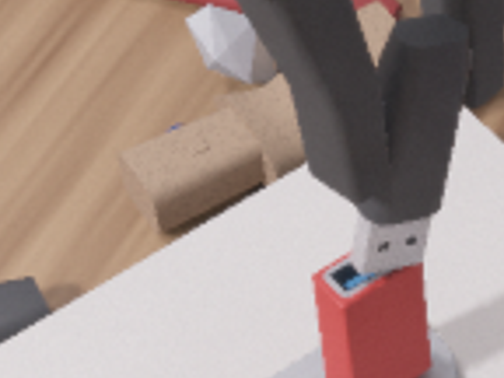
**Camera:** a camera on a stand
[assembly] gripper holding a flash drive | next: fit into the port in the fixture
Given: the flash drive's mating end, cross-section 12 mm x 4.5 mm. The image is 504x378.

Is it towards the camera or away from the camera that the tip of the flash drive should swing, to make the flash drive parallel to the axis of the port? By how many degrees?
Away, 11°
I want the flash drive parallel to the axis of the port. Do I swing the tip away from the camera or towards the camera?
Away
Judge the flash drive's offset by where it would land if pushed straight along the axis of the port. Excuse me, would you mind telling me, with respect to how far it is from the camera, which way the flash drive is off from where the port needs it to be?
Too near the camera
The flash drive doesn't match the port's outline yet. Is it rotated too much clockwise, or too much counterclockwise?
It's rotated too much clockwise.
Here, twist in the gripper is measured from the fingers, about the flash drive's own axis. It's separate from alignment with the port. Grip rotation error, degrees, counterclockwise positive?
-19°
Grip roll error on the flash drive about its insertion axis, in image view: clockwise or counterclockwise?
clockwise
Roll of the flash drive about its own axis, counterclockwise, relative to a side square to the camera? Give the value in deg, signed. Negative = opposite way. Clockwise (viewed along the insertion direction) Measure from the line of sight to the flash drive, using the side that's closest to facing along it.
+35
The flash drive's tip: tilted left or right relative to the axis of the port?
Left
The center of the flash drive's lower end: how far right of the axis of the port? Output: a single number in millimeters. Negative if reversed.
+3.3
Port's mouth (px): (367, 265)
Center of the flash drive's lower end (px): (386, 261)
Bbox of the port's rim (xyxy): [328, 238, 405, 293]
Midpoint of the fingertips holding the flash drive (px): (408, 126)
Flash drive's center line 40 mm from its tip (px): (423, 68)
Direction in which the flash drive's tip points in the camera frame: [-0.18, 0.80, 0.57]
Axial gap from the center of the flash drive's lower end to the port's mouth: 2.2 mm
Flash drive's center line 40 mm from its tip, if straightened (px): (369, 99)
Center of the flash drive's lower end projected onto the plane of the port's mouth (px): (387, 270)
